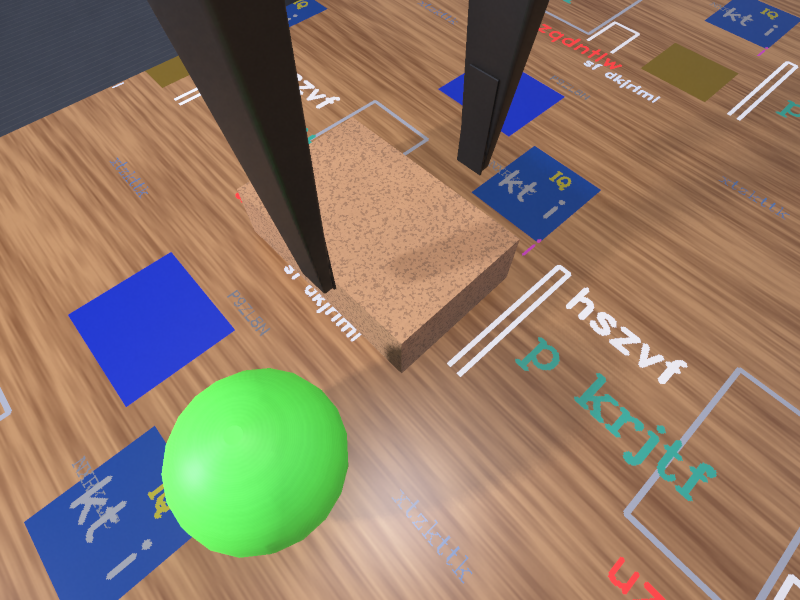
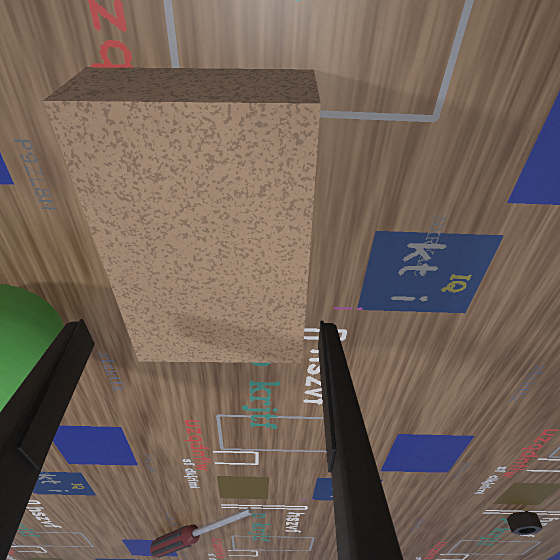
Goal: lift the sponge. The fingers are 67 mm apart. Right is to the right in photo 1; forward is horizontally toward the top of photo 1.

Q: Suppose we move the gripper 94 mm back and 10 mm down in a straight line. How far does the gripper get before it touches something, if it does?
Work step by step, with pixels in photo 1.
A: Path of the gripper's tip: [401, 218] to [401, 531]
Height above the table: 36 mm to 27 mm
After 30 mm, a finger hits the ball at [312, 385].
Answer: About 30 mm
